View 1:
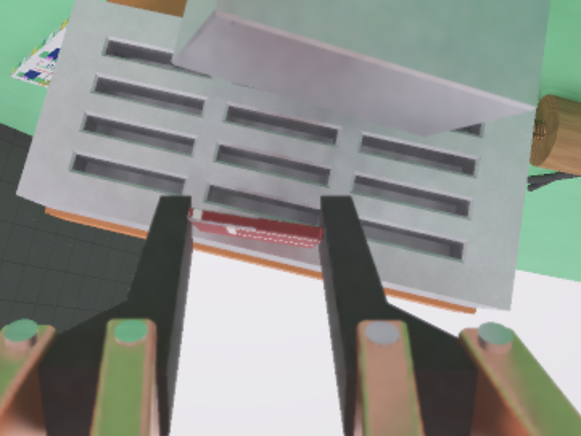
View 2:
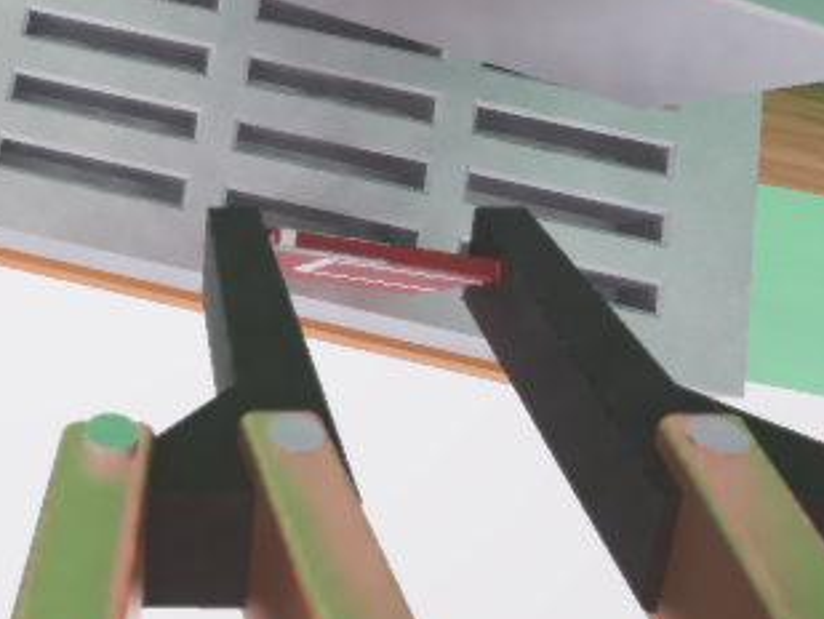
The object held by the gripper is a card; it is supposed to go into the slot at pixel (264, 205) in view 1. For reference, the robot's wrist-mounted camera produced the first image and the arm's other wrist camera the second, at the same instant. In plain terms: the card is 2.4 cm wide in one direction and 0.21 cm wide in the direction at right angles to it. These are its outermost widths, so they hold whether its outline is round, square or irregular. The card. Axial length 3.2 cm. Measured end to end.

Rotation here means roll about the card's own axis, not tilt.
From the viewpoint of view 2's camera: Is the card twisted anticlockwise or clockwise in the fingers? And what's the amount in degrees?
8.5° clockwise

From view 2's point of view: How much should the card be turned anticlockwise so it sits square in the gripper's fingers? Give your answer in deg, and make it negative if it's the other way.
8.5

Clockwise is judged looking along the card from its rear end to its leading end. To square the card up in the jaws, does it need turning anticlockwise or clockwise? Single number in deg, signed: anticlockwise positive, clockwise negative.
8.5
